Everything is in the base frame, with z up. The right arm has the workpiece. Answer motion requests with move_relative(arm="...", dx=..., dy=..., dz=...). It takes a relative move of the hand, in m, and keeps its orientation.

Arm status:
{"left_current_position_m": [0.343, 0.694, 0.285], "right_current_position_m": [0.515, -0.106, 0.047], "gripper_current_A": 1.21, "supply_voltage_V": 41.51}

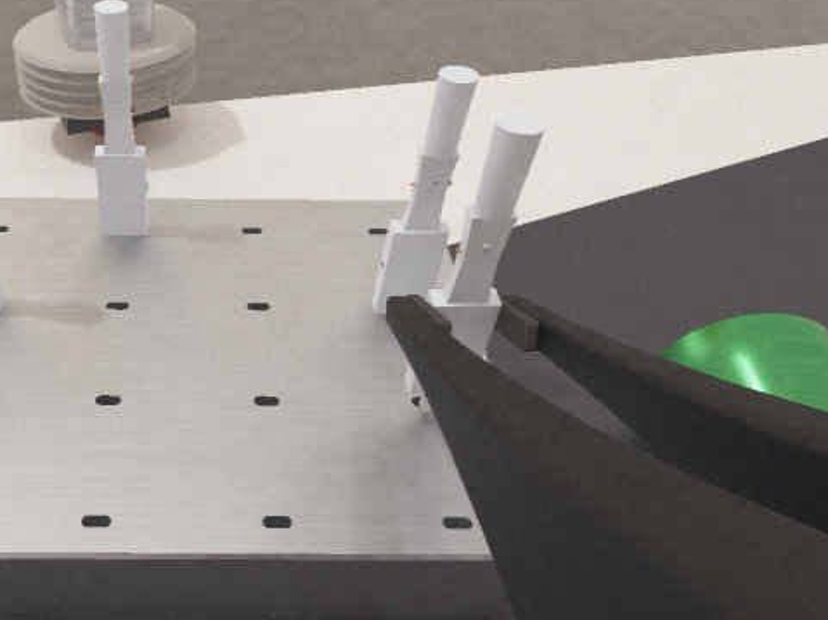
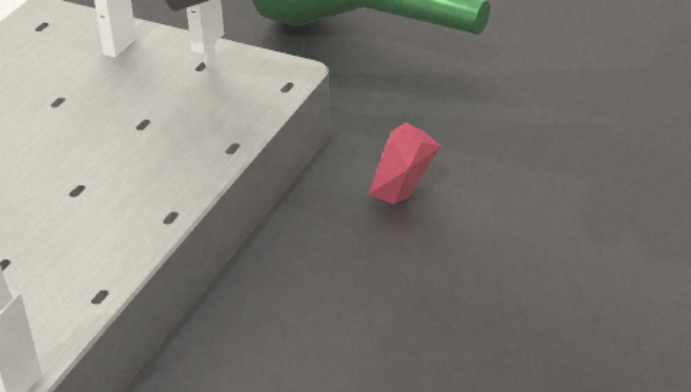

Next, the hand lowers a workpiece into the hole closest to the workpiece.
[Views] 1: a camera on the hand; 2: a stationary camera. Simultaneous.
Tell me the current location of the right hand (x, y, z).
[0.515, -0.106, 0.047]

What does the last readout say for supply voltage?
41.51 V

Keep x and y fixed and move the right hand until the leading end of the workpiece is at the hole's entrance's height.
move_relative(arm="right", dx=0.000, dy=0.000, dz=-0.001)
